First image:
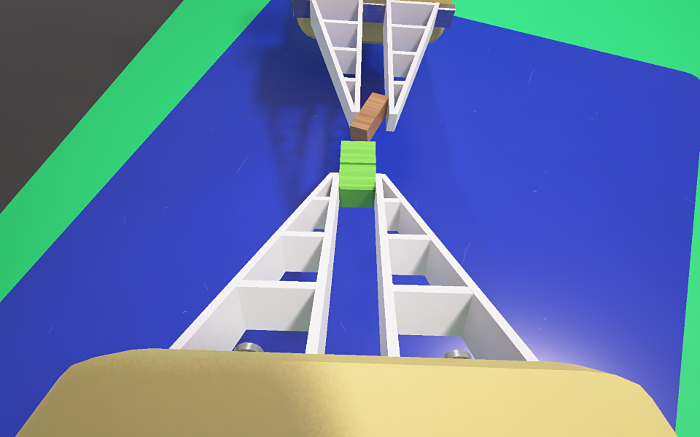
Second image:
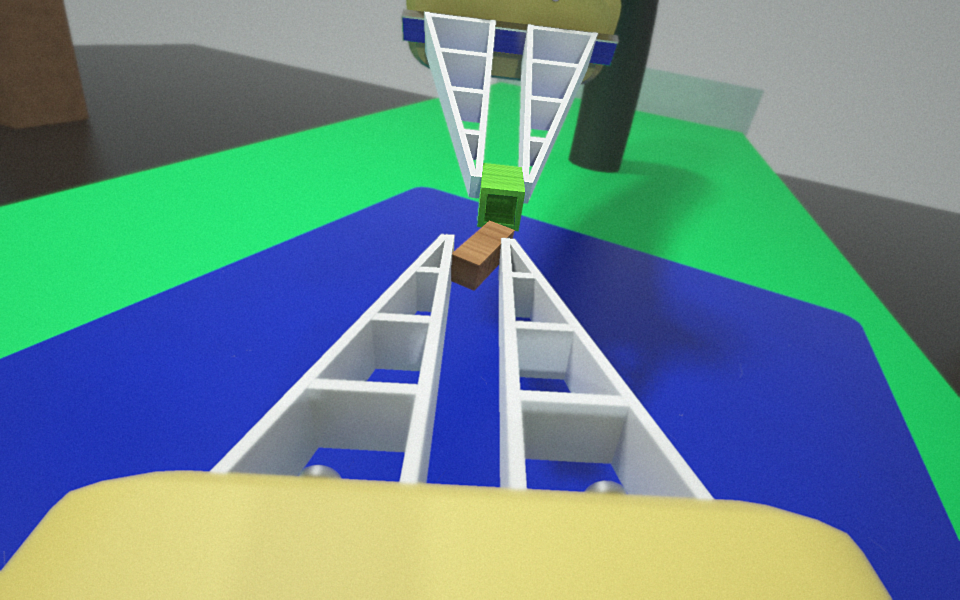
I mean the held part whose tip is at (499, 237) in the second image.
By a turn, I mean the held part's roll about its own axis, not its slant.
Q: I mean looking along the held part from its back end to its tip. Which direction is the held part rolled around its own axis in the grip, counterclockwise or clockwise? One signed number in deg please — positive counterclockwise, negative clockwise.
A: -7
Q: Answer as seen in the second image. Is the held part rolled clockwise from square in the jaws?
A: yes
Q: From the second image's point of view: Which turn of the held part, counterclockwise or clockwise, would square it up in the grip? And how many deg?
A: counterclockwise, 7°
